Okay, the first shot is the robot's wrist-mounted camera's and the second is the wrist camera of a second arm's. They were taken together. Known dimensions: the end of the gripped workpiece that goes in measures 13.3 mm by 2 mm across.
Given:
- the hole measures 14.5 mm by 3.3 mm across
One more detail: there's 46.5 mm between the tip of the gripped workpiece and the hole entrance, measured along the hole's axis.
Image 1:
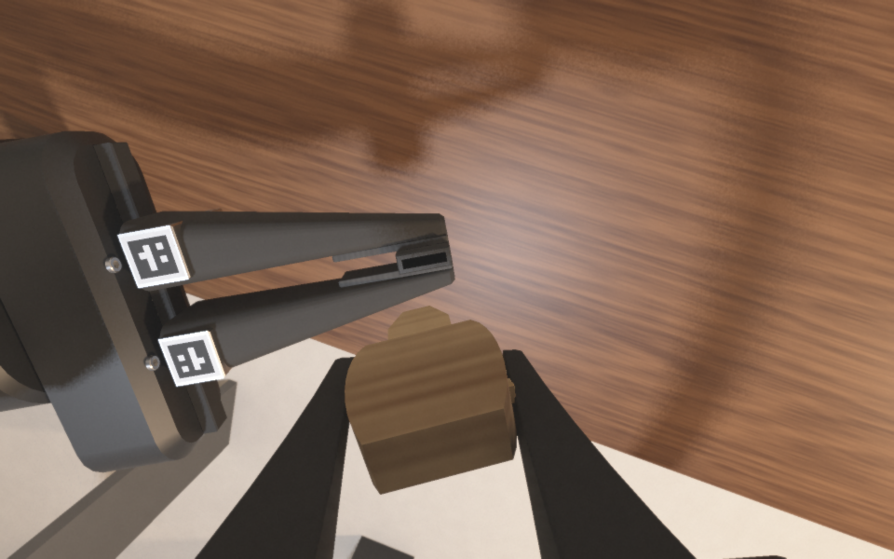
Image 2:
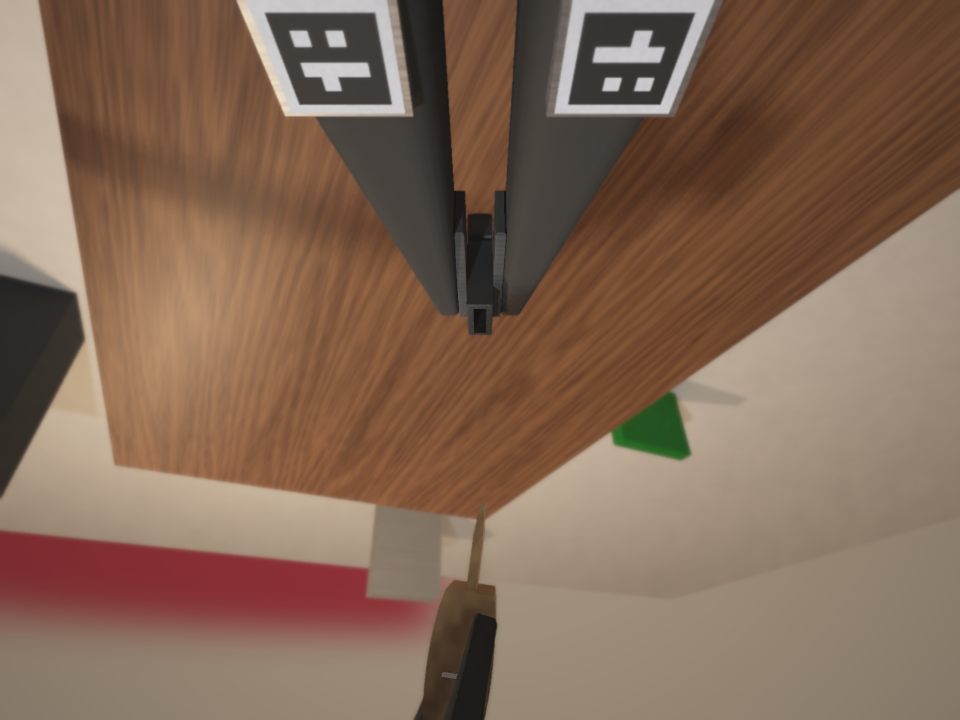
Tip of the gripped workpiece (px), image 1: (416, 310)
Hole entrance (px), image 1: (424, 260)
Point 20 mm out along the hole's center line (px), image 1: (423, 278)
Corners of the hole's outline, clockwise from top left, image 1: (401, 259), (445, 251), (447, 261), (403, 269)
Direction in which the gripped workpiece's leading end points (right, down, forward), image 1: [-0.14, -0.40, 0.91]
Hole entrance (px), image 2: (480, 321)
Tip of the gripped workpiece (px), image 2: (483, 502)
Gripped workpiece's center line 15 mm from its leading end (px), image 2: (474, 572)
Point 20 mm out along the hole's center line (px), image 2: (480, 393)
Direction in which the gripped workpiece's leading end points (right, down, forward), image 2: [0.13, -0.95, 0.29]
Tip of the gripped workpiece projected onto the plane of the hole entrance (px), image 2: (483, 319)
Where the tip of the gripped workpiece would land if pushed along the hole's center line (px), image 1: (419, 259)

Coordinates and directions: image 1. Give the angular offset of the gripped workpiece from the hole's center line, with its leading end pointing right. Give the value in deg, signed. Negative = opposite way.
-5.6

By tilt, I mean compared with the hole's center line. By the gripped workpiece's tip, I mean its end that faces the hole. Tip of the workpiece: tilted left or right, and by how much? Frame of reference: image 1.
Left by 5.6°

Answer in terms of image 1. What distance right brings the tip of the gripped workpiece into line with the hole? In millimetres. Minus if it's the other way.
1.4

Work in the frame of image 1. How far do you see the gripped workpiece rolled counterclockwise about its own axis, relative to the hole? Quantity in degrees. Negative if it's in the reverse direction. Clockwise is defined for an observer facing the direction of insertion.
2.0

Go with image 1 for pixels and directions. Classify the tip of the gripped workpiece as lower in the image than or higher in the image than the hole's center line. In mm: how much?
0.5 mm higher

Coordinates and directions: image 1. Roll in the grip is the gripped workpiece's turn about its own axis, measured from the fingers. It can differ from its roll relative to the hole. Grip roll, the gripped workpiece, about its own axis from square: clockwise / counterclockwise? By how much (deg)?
10.4° counterclockwise

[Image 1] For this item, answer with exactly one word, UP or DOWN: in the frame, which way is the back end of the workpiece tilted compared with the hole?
DOWN

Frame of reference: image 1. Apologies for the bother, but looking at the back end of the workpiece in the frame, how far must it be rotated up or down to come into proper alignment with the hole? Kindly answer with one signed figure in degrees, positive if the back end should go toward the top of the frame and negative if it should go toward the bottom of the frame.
+6.9°

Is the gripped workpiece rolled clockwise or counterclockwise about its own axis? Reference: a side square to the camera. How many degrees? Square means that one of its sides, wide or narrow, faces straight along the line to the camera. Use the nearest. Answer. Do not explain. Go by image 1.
4.4° counterclockwise
